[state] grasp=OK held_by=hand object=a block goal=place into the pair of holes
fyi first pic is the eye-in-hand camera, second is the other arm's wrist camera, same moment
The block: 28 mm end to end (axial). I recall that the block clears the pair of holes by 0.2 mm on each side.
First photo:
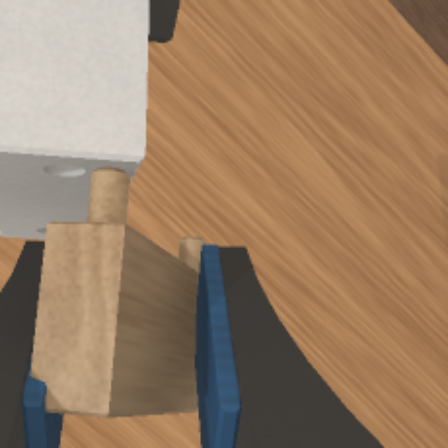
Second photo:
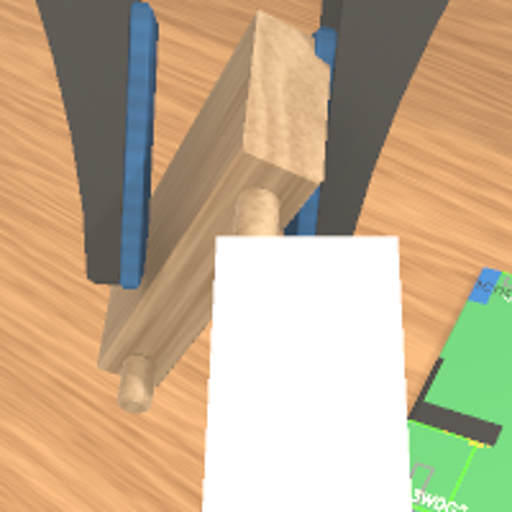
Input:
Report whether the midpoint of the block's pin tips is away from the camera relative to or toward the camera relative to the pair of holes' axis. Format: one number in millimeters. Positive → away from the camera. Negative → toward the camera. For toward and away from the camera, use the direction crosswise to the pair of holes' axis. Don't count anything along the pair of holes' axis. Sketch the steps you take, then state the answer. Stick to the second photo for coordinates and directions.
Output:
The second photo: leading end at (185, 341), pair of holes at (305, 367)
The first photo: leading end at (159, 210), pair of holes at (56, 206)
Let g be the gap along the axis, d the offset away from the second photo's camera, and s the offset to the right in the second photo
s ≈ -14.6 mm
In the second photo it looks 3.0 mm out along the axis: 0.85 g - 0.53 d - 0.04 s = 3.0
In the first photo it looks -0.2 mm out along the axis: 0.97 g + 0.23 d + 0.01 s = -0.2
Solving: g = 0.7 mm, d = -3.4 mm
So: -3.4
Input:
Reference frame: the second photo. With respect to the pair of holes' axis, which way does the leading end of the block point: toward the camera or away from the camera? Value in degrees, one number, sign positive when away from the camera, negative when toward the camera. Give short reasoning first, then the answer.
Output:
Leading end at (185, 341)
20 mm back along its center line: (202, 210)
If it were straight, that would be at (193, 209)
The difference has a component of 0.0 px away from the camera
At about 5.4 px/mm, that's 0.0 / 5.4 = 0.0 mm
Its rear end leans asin(0.0 / 20) = 0° that way
So: 0
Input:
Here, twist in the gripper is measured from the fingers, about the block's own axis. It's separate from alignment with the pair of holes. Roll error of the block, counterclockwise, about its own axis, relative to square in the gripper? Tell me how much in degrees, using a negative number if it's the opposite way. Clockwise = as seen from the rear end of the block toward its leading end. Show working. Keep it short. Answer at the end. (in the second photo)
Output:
Across its leading end, its midline runs from (167, 335) to (202, 347)
Square in the fingers, that would run from (166, 339) to (203, 344)
So it's rolled about 20° counterclockwise
So: 20
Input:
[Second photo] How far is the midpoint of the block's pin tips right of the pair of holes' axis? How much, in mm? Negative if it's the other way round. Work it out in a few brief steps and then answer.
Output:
Leading end at (185, 341), pair of holes at (305, 367)
Gap along the axis ≈ 0.7 mm
Pushed straight in, it lands at (184, 346)
Its miss has a component of 121.6 px left
Scale that way ≈ 8.32 px/mm
Offset = 121.6 / 8.32 = 14.6 mm
So: -14.6
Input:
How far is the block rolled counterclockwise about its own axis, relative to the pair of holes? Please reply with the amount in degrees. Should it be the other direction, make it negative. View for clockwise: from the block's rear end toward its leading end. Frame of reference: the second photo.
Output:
29
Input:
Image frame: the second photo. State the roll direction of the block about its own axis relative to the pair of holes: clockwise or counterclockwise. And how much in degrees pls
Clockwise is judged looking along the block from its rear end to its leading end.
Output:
29 degrees counterclockwise
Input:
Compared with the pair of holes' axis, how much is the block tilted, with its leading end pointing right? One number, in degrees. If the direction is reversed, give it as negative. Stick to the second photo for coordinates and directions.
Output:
-3
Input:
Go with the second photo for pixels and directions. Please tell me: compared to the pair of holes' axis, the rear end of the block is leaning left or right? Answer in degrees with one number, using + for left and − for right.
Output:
-3
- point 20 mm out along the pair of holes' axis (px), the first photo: (49, 346)
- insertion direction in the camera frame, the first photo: [0.02, -0.98, 0.20]
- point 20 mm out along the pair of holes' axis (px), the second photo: (306, 237)
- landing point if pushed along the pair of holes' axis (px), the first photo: (159, 205)
